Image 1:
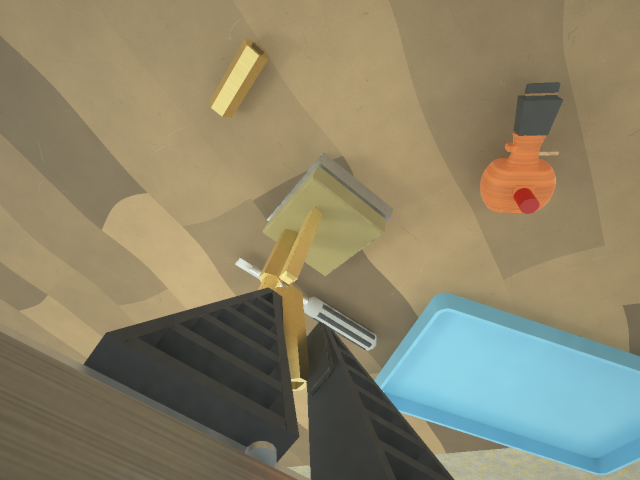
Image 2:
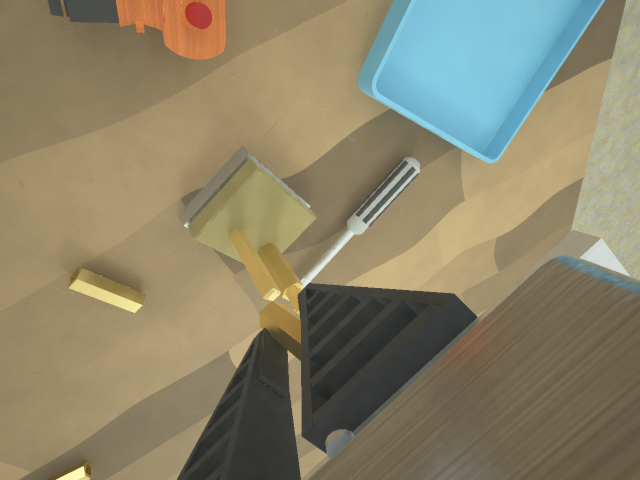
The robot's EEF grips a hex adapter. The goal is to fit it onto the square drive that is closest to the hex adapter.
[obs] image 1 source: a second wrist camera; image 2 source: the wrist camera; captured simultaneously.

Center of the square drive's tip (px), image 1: (287, 280)
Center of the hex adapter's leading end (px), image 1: (285, 293)
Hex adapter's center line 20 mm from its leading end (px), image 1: (288, 341)
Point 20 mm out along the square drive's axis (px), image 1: (271, 317)
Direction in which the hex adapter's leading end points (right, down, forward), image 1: [-0.12, -0.74, 0.66]
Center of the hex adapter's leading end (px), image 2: (271, 315)
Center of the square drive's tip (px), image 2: (273, 296)
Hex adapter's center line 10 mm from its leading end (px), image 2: (285, 325)
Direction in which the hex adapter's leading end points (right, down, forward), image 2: [-0.64, -0.24, 0.73]
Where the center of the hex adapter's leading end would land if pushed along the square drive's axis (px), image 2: (259, 293)
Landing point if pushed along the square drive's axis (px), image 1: (295, 270)

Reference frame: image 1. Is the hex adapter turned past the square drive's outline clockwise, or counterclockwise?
counterclockwise

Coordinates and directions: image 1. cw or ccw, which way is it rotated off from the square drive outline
ccw

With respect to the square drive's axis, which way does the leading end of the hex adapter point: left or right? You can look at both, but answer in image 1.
Left

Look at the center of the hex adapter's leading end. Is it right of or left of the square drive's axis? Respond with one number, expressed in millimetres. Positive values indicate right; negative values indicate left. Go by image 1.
1.6

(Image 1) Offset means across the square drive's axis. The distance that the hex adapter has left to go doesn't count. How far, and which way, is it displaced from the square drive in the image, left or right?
1.6 mm right

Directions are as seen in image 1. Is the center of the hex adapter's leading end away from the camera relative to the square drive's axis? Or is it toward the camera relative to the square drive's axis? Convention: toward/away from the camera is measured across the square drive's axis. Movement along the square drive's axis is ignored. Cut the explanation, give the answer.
Toward
